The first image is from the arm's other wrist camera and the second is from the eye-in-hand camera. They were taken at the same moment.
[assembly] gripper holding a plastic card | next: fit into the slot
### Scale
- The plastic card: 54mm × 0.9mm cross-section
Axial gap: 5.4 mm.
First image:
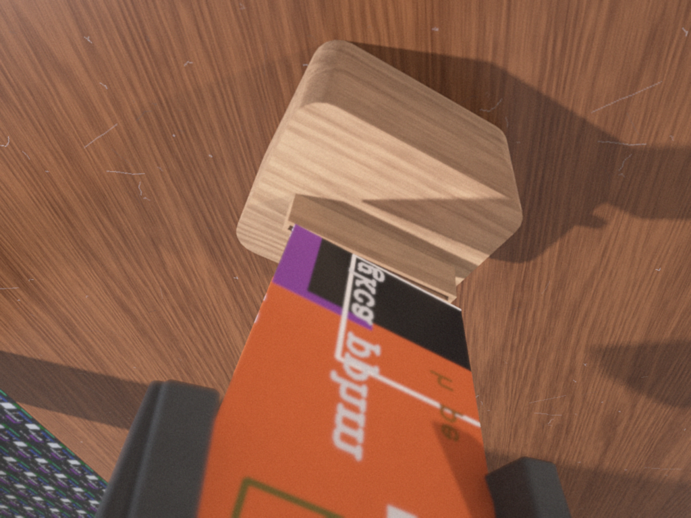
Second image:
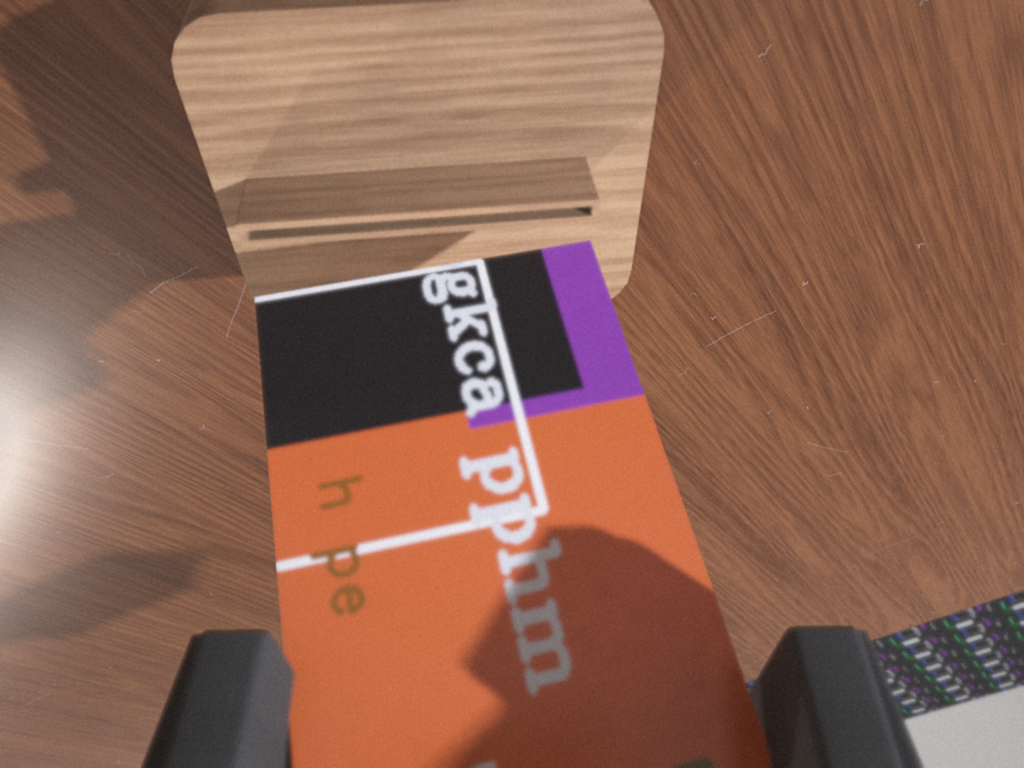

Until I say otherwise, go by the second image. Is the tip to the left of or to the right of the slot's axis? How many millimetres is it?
0.3 mm right
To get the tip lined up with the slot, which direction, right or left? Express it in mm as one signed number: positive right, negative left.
-0.3
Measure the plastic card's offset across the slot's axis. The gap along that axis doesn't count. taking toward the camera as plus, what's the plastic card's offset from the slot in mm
-4.9 mm
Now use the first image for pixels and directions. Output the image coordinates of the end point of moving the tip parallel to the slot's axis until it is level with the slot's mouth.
(380, 255)
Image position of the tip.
(379, 268)
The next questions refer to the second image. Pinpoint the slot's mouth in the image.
(422, 223)
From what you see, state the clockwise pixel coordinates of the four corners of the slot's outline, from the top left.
(248, 230), (589, 206), (588, 216), (251, 240)
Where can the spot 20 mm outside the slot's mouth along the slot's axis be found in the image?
(427, 308)
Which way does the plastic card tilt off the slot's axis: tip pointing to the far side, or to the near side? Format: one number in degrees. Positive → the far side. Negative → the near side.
-13
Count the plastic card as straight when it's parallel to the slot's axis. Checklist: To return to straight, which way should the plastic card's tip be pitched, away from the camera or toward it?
The tip should be pitched 13° away from the camera.
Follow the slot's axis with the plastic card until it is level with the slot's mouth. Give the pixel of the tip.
(425, 247)
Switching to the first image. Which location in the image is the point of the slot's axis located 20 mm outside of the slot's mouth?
(368, 318)
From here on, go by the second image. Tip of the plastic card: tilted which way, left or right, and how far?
7° to the left
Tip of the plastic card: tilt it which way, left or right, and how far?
7° to the right
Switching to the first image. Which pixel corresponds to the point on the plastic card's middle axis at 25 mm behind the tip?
(375, 322)
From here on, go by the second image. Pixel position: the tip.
(427, 268)
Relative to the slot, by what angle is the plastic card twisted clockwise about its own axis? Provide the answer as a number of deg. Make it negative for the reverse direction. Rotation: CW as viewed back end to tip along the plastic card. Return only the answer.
-1
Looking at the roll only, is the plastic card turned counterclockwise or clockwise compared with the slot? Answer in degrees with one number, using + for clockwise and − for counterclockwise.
-1
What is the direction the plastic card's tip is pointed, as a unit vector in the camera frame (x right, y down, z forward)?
[-0.22, -0.86, 0.46]
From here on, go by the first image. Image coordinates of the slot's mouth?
(373, 265)
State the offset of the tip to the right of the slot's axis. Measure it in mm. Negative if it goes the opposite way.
2.1
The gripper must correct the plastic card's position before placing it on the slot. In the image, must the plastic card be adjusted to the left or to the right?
To the left
